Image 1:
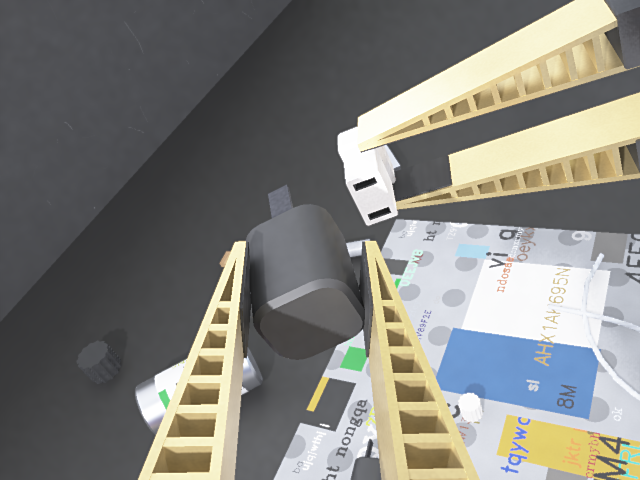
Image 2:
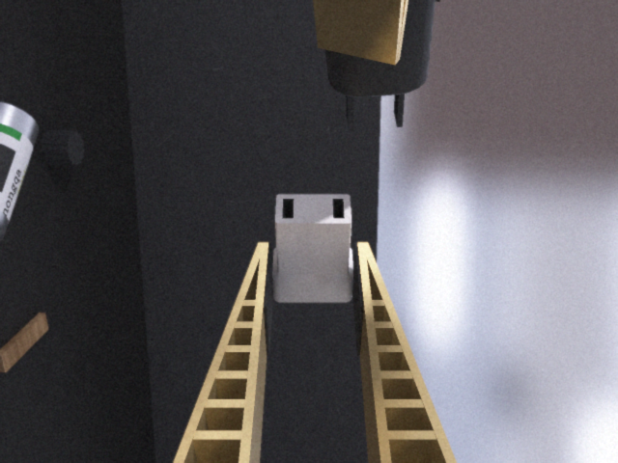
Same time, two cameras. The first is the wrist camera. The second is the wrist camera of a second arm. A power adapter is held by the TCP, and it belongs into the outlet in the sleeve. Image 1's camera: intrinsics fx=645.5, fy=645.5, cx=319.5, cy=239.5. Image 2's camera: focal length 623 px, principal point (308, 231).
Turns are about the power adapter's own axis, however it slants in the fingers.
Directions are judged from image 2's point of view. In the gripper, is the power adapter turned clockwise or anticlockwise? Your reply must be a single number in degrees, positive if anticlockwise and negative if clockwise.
27

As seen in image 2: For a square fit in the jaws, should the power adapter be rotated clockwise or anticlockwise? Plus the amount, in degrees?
27 deg clockwise

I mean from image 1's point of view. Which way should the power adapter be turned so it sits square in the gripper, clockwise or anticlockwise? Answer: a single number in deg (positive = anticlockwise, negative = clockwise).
-27

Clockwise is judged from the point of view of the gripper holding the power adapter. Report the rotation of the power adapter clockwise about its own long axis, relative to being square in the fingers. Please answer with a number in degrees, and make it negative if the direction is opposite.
-27

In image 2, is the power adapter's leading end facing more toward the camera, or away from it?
away
